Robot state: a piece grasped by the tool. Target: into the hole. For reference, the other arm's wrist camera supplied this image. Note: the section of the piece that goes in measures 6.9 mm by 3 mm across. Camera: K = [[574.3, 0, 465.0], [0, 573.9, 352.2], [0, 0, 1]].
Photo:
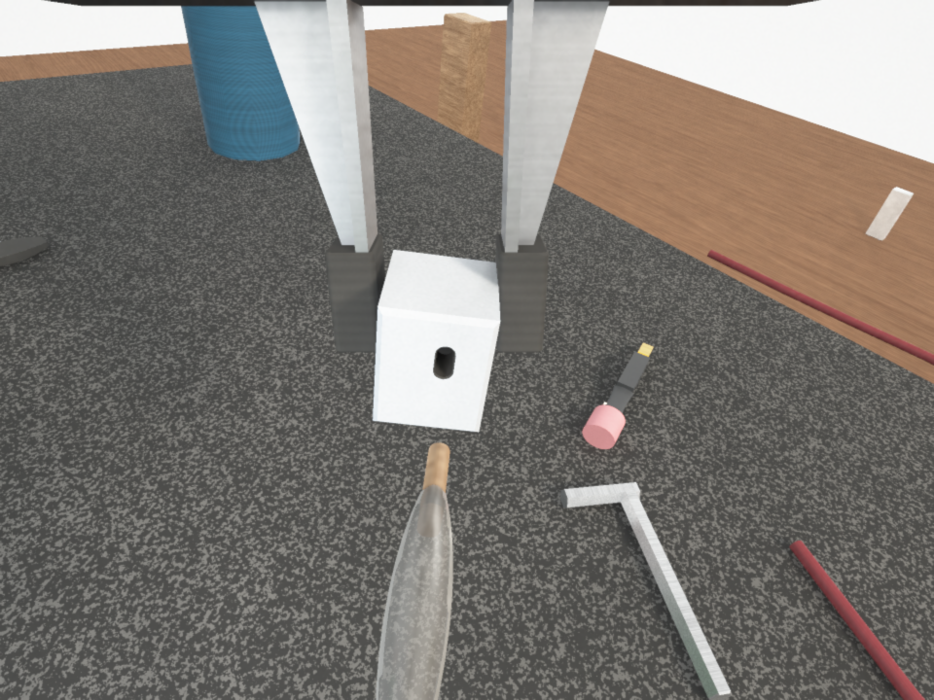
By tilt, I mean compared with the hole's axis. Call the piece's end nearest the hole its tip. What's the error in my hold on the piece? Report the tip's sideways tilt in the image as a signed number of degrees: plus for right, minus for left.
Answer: 2.1°
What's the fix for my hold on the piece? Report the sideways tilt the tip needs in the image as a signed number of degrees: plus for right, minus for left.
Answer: -2.1°
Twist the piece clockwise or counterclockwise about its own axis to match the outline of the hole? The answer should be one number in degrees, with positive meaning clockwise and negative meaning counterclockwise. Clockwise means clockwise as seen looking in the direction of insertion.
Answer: -0.9
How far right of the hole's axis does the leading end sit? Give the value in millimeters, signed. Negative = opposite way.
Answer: 0
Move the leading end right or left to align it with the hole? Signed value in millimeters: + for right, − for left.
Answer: 0
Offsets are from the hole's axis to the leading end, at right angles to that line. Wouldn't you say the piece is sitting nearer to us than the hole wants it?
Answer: Yes
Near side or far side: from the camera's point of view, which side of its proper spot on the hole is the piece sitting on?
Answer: Near side
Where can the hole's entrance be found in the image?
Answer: (444, 363)
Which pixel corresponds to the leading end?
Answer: (437, 459)
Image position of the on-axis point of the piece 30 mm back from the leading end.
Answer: (409, 674)
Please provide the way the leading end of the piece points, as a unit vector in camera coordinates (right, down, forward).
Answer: [0.06, -0.58, 0.81]
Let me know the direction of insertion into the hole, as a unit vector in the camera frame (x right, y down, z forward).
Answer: [0.02, -0.58, 0.81]
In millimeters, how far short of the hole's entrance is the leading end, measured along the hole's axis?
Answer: 30 mm
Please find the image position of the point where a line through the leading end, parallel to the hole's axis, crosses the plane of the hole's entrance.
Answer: (447, 342)
